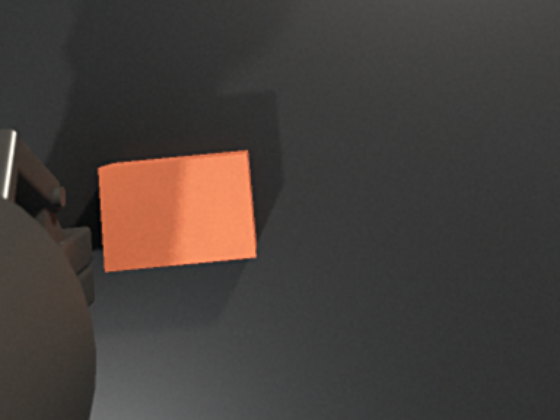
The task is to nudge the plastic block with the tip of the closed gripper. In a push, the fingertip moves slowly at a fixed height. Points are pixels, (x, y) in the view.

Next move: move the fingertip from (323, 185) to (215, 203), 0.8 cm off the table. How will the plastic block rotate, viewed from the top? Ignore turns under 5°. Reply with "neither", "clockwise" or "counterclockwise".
neither

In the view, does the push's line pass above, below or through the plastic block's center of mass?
Through it

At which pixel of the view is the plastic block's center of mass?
(180, 207)
